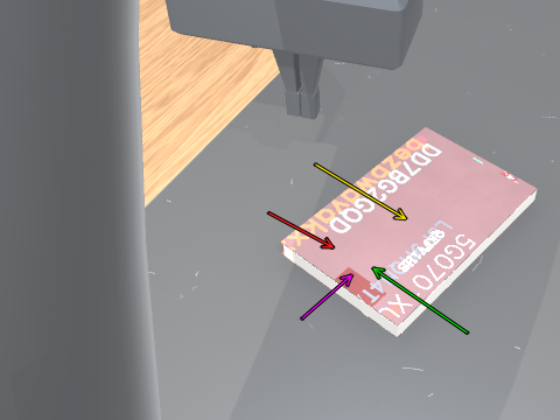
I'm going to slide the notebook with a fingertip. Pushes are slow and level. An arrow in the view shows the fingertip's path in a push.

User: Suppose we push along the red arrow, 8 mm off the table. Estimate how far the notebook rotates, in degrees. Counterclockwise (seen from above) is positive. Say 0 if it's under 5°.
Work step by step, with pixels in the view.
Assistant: The push goes from [268, 213] to [332, 247].
In the view, it goes mostly right.
The center of mass is at [412, 220].
The push's line passes below the center of mass.
Pushing right, below the center of mass, turns it counterclockwise.
Answer: 17
